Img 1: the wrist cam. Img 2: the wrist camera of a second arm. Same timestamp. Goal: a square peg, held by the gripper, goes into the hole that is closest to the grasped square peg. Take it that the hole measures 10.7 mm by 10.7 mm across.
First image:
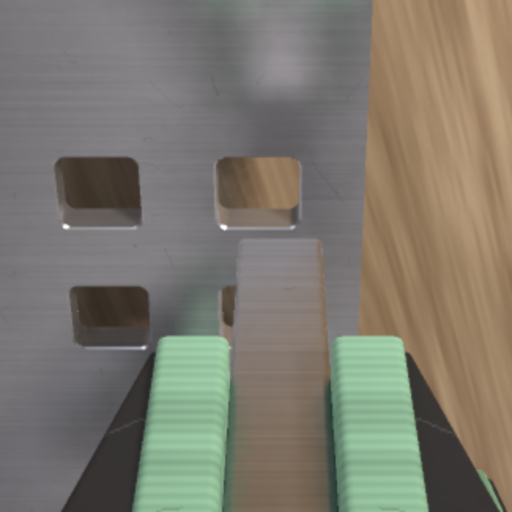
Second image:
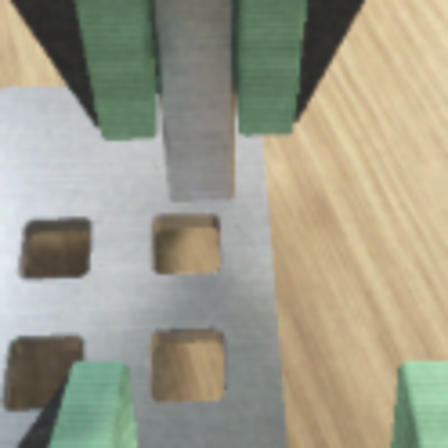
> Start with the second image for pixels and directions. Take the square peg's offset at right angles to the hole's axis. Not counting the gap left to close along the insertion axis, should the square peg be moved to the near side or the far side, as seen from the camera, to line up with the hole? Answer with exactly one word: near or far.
near
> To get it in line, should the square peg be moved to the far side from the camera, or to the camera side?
To the camera side, 0.9 mm.
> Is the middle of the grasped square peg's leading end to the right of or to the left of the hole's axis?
right
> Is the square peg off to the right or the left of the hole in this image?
The right
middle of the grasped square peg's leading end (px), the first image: (280, 272)
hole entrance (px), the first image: (257, 193)
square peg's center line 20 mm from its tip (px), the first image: (280, 400)
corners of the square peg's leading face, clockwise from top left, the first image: (238, 238), (322, 238), (321, 305), (239, 305)
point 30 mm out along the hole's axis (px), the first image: (252, 358)
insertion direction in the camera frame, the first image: [0.00, -0.46, 0.89]
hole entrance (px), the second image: (185, 242)
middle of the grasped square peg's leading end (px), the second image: (200, 174)
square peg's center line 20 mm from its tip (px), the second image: (196, 79)
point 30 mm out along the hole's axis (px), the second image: (176, 125)
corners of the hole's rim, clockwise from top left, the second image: (152, 215), (218, 213), (220, 271), (151, 273)
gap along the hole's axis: 17.3 mm
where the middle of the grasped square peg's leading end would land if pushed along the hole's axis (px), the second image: (203, 236)
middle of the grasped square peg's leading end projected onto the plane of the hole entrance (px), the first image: (280, 187)
